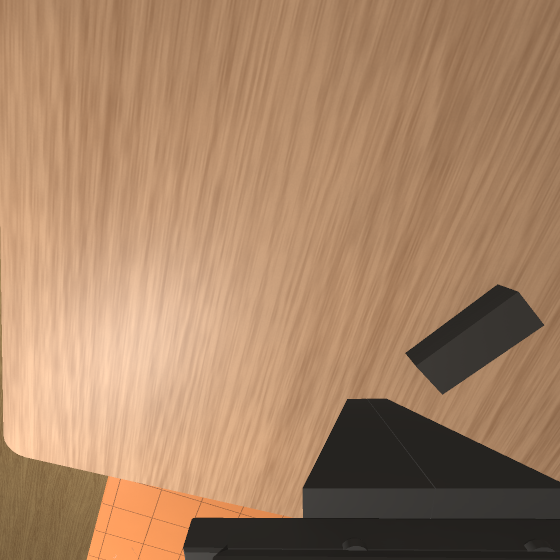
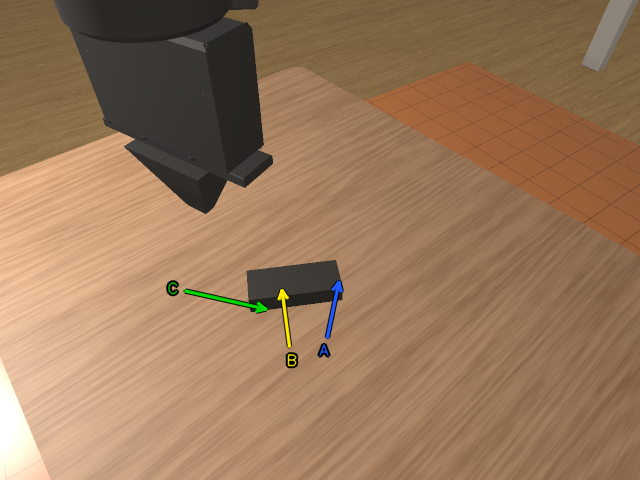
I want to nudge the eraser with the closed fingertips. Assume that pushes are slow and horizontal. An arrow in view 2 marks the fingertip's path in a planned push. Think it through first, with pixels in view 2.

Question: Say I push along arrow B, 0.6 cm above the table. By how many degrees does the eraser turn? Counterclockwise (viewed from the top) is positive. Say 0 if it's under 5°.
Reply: Center of mass: [294, 285]
Path: [289, 346] to [282, 290]
Looking along the push, its line passes 0.8 cm left of the center of mass.
Pushing on the left turns it clockwise.
Answer: -30
